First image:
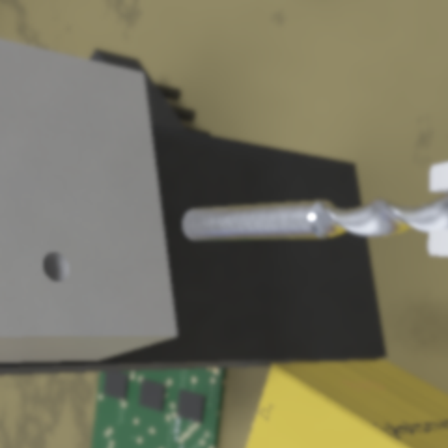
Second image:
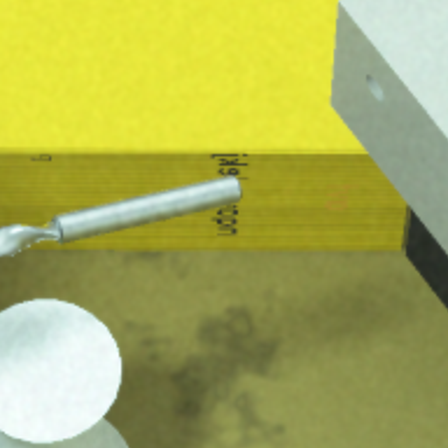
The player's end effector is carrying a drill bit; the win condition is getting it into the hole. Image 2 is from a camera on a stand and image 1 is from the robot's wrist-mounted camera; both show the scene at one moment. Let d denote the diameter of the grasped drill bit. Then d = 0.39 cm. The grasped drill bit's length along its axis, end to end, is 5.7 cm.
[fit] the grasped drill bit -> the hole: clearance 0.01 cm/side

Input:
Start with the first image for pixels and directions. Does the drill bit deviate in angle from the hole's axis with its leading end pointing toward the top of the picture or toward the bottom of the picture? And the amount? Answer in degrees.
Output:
10° up
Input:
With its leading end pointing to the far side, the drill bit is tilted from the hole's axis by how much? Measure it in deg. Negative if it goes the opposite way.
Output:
16
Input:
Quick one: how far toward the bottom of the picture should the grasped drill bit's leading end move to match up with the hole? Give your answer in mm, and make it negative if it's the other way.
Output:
-1.5
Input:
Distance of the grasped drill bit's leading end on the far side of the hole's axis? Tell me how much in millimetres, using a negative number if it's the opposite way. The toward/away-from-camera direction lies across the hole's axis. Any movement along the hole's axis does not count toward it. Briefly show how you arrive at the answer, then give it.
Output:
The first image: leading end at x=194, y=224, hole at x=56, y=267
The second image: leading end at x=237, y=188, hole at x=375, y=88
Let g be the gap along the axis, d the offset away from the first image's camera, and s the offset downward in the first image
s ≈ 1.5 mm
In the first image it looks 17.0 mm out along the axis: 0.62 g + 0.79 d - 0.01 s = 17.0
In the second image it looks 22.4 mm out along the axis: 0.95 g + 0.22 d + 0.2 s = 22.4
Solving: g = 22.3 mm, d = 4.0 mm
=> 4.0
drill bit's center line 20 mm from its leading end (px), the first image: x=293, y=220
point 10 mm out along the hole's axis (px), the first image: x=103, y=247
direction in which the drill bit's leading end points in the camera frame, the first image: [-0.64, 0.00, 0.77]
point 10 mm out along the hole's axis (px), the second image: x=313, y=126
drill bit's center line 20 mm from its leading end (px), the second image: x=96, y=220
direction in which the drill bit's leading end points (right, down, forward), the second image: [0.92, -0.23, 0.31]
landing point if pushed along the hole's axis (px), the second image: x=373, y=104
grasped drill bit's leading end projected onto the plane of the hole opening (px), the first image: x=83, y=268
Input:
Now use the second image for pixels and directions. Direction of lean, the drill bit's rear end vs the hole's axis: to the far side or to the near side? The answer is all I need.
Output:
near side
